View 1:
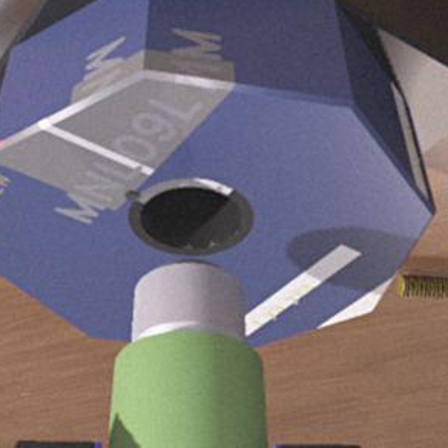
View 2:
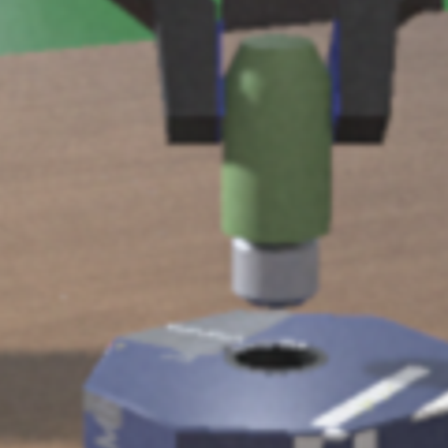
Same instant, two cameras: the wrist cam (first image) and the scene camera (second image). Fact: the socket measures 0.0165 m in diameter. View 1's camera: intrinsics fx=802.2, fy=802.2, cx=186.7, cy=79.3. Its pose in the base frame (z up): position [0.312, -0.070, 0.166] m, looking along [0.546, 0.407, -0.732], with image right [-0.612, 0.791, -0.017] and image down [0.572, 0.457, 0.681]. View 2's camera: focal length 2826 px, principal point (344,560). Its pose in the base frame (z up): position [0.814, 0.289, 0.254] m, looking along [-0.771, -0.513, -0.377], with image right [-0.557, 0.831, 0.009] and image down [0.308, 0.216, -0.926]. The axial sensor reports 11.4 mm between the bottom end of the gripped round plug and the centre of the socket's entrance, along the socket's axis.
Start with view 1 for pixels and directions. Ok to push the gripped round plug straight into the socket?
Yes. It's lined up and straight, so push it straight in.
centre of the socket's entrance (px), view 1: (190,219)
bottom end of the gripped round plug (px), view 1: (189,280)
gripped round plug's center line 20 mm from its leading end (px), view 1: (188,411)
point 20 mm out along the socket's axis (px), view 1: (189,332)
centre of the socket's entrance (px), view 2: (276,357)
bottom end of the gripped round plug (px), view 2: (276,300)
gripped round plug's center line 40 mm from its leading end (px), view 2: (277,90)
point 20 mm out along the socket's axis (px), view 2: (276,256)
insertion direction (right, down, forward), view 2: [-0.01, 0.93, 0.38]
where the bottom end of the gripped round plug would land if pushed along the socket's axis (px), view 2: (276,357)
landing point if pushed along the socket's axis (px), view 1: (190,219)
